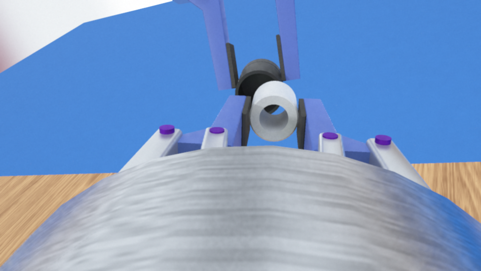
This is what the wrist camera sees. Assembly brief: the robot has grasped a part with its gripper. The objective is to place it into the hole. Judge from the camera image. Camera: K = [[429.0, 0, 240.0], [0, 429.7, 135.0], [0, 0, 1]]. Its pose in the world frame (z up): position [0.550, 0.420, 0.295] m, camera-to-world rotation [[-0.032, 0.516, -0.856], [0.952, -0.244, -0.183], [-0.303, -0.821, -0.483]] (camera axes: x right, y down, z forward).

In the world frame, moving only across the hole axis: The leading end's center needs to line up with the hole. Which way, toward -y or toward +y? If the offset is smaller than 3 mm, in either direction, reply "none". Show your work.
Move to the right ≈ -7.5 mm, along [0.07, 0.93, -0.37]
Move further from the camera ≈ 0.0 mm, along [0.17, -0.38, -0.91]
y: -7.5 × 0.93 + 0.0 × -0.38 = -7.0 mm
Answer: -y

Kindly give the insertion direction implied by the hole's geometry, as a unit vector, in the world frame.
[-0.98, 0.00, -0.19]

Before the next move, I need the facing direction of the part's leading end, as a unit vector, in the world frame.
[-0.97, -0.01, -0.22]

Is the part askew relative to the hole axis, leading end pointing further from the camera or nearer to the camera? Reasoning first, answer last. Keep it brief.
Leading end at [274, 102]
20 mm back along its center line: [273, 114]
If it were straight, that would be at [273, 116]
The difference has a component of 2.0 px nearer to the camera
At about 2.38 px/mm, that's 2.0 / 2.38 = 0.8 mm
Its back end leans asin(0.8 / 20) = 2° that way, so its leading end points further from the camera
Answer: Further

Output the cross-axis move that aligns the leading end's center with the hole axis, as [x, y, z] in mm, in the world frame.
[-0.5, -6.9, 2.7]
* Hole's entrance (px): [259, 94]
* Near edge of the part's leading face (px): [277, 81]
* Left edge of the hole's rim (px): [238, 91]
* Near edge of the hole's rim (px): [261, 73]
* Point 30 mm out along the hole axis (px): [255, 113]
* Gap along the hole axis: 10.9 mm
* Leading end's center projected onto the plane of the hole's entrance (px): [274, 95]
